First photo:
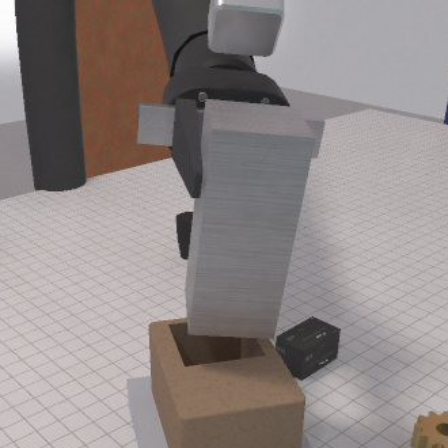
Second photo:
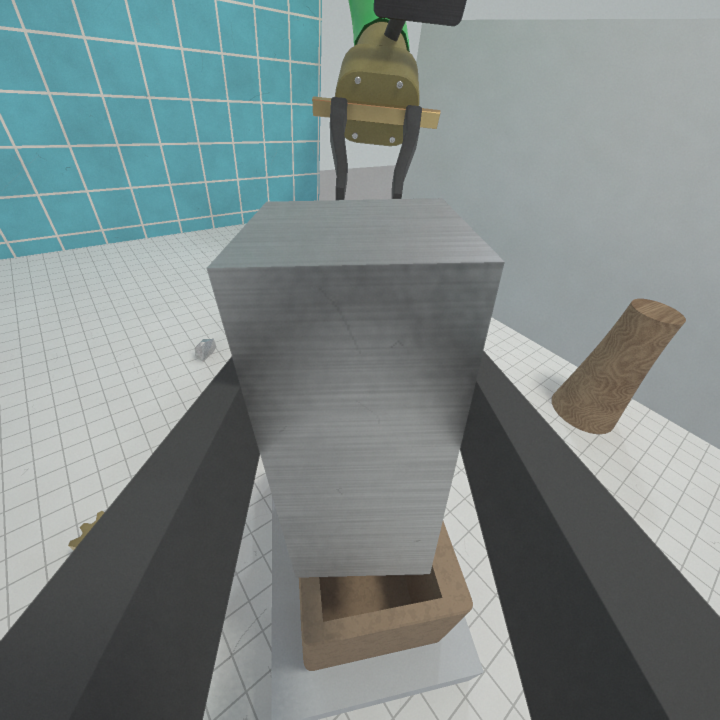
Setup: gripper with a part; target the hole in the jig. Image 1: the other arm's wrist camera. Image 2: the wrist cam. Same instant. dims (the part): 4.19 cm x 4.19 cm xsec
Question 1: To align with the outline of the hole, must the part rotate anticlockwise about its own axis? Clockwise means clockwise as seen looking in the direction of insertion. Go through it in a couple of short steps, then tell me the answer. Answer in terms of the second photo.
Across its lower end, its midline runs from (303, 513) to (419, 510)
Matched to the hole, that would run from (303, 523) to (417, 501)
So it's rolled about 10° clockwise
So: yes
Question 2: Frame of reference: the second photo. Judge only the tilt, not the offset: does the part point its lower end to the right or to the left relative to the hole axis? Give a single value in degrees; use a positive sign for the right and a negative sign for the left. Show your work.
Lower end at (361, 512)
50 mm back along its center line: (359, 413)
If it were straight, that would be at (379, 423)
The difference has a component of 22.1 px to the left
At about 3.69 px/mm, that's 22.1 / 3.69 = 6.0 mm
Its top leans asin(6.0 / 50) = 7° that way, so its lower end points to the right
So: 7
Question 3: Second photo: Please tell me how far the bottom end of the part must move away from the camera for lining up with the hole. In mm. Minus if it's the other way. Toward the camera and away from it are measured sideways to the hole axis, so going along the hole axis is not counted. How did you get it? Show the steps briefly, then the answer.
The second photo: lower end at (361, 512), hole at (371, 544)
The first photo: lower end at (227, 312), hole at (215, 339)
Let g be the gap along the axis, d the offset away from the second photo's camera, and s the offset to the right in the second photo
s ≈ -6.5 mm
In the second photo it looks 8.7 mm out along the axis: 0.38 g + 0.92 d + 0.05 s = 8.7
In the first photo it looks 13.6 mm out along the axis: 0.85 g - 0.52 d + 0.09 s = 13.6
Solving: g = 18.1 mm, d = 2.3 mm
So: -2.3
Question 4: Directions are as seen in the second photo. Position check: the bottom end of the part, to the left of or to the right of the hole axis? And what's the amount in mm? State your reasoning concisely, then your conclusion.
Lower end at (361, 512), hole at (371, 544)
Gap along the axis ≈ 18.1 mm
Pushed straight in, it lands at (357, 534)
Its miss has a component of 16.9 px to the left
Scale that way ≈ 2.59 px/mm
Offset = 16.9 / 2.59 = 6.5 mm
So: left, 6.5 mm
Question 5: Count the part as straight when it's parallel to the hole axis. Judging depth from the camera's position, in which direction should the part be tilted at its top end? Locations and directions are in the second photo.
Toward the camera's position
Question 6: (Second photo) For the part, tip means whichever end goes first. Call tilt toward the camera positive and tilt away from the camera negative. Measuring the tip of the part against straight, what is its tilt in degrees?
+2°
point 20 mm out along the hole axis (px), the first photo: (215, 306)
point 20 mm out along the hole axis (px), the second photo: (378, 521)
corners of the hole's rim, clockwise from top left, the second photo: (312, 500), (408, 487), (442, 597), (323, 622)
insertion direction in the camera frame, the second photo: [-0.09, 0.76, 0.64]
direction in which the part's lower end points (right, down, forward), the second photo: [0.01, 0.81, 0.59]
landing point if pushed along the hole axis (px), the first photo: (226, 343)
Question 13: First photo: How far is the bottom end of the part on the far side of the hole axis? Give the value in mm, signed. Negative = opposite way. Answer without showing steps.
-3.3
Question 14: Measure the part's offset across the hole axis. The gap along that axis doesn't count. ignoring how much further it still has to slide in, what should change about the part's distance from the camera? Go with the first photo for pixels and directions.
make it farther
